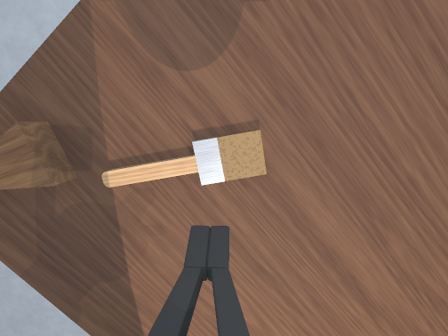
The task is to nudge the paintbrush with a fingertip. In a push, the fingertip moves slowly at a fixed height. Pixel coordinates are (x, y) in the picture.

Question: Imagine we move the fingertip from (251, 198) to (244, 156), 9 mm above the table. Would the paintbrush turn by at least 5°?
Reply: Yes
